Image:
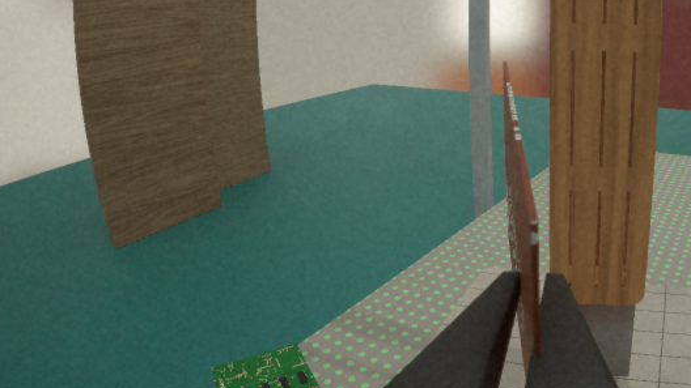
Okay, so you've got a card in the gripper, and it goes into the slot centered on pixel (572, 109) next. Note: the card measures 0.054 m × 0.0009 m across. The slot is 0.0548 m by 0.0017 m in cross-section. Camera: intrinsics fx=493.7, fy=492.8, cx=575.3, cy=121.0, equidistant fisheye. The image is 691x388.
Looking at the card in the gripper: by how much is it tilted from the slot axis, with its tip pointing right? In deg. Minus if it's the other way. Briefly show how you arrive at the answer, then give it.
Tip at (506, 153)
50 mm back along its center line: (518, 248)
If it were straight, that would be at (465, 227)
The difference has a component of 50.8 px right
At about 4.99 px/mm, that's 50.8 / 4.99 = 10.2 mm
Its tail end leans asin(10.2 / 50) = 12° that way, so its tip points left
So: -12
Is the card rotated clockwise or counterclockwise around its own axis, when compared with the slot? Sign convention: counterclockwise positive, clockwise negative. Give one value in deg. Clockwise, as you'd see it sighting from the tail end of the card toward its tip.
0
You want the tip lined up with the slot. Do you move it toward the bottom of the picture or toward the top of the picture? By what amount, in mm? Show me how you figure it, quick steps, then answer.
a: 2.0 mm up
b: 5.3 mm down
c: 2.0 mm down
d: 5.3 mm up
Tip at (506, 153), slot at (572, 109)
Gap along the axis ≈ 87.6 mm
Pushed straight in, it lands at (538, 98)
Its miss has a component of 11.3 px toward the top of the picture
Scale that way ≈ 2.13 px/mm
Offset = 11.3 / 2.13 = 5.3 mm
So: b
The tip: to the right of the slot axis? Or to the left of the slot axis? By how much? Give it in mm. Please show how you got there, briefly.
Tip at (506, 153), slot at (572, 109)
Gap along the axis ≈ 87.6 mm
Pushed straight in, it lands at (538, 98)
Its miss has a component of 34.1 px left
Scale that way ≈ 2.16 px/mm
Offset = 34.1 / 2.16 = 15.8 mm
So: Left, 15.8 mm
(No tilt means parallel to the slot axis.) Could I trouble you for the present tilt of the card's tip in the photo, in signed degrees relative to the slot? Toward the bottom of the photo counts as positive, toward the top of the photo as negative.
-6°
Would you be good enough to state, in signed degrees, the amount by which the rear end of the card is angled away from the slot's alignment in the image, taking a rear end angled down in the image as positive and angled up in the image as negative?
+6°
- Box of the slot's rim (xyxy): [569, 51, 575, 164]
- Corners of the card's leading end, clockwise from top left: (503, 66), (506, 66), (510, 229), (507, 229)
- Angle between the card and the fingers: 14 degrees
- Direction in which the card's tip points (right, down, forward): [-0.17, -0.32, 0.93]
